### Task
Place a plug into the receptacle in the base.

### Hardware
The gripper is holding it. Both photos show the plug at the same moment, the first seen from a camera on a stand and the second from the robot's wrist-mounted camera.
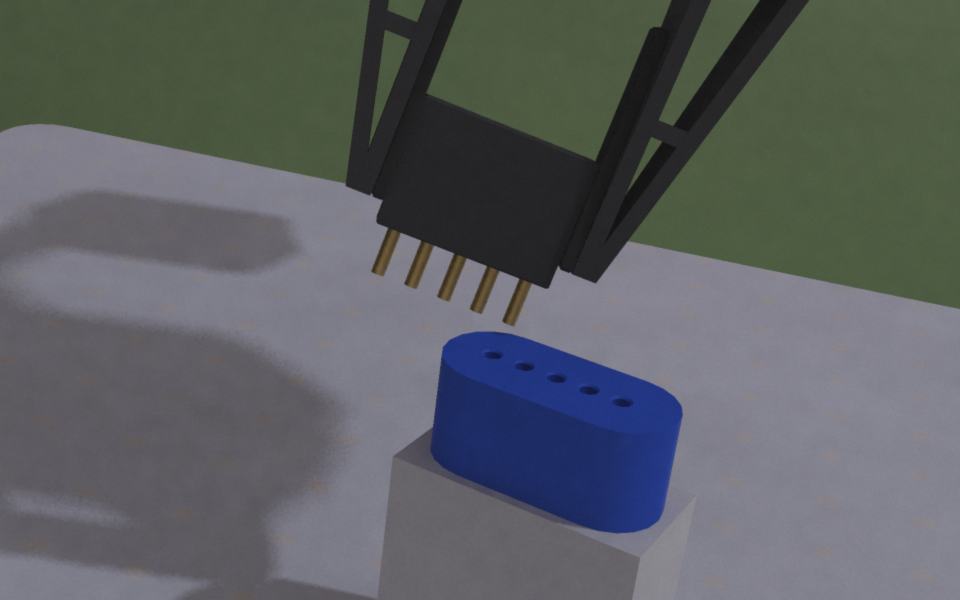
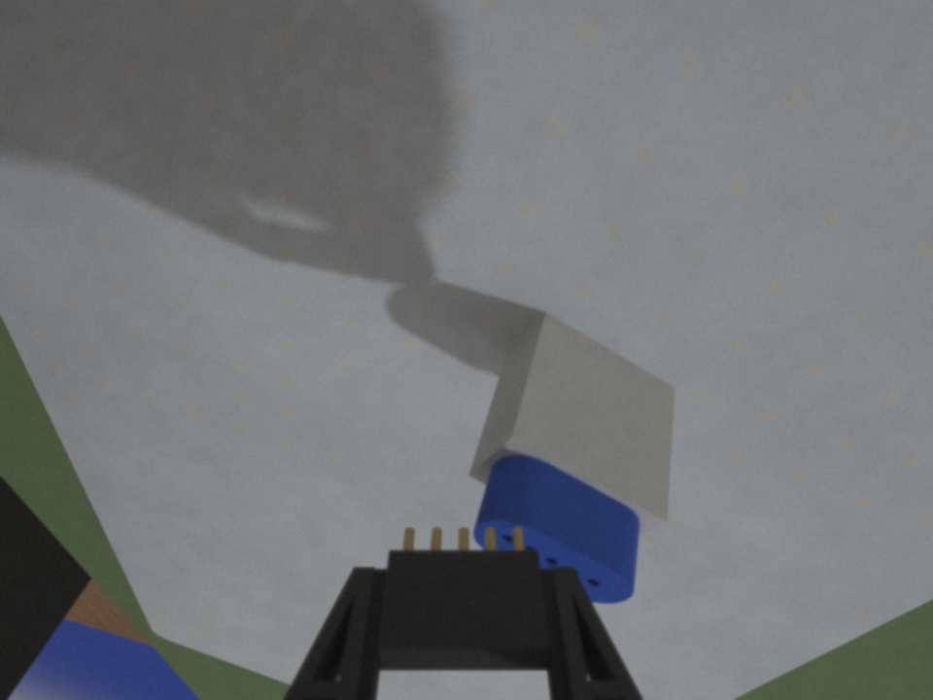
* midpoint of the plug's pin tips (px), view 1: (443, 298)
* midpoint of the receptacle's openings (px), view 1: (555, 377)
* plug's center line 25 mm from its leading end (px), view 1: (508, 137)
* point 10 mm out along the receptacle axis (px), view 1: (566, 312)
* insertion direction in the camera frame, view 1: [-0.12, 0.90, 0.42]
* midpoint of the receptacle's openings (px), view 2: (550, 561)
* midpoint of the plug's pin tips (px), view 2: (463, 530)
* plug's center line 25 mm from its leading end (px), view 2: (463, 651)
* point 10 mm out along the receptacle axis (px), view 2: (541, 609)
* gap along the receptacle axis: 4 mm
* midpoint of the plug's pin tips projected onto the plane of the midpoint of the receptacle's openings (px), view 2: (469, 511)
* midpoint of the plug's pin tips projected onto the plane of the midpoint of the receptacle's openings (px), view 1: (440, 324)

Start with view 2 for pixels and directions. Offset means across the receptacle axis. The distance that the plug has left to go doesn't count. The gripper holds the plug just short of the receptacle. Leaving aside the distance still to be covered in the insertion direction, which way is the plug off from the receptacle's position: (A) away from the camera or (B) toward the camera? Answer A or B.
B

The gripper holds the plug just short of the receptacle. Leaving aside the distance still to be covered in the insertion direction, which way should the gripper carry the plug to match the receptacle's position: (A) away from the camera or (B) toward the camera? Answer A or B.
A

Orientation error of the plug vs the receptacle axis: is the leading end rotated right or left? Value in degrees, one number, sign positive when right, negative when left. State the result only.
-14

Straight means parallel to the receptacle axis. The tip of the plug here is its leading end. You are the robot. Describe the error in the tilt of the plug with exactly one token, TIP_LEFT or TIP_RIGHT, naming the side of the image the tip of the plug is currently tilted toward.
TIP_LEFT

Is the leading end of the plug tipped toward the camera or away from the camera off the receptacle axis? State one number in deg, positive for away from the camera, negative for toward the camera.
+16

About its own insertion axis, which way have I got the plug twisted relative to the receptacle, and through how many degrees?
Counterclockwise, through 29 degrees.

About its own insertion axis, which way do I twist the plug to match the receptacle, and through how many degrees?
Clockwise, through 29 degrees.

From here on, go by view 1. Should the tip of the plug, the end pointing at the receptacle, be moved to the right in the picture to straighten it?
Yes

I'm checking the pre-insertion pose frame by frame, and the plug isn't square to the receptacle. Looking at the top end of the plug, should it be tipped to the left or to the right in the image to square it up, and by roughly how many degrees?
To the left, about 14°

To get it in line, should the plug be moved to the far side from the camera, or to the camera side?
To the camera side, 11 mm.

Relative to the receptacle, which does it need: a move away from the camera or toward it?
toward
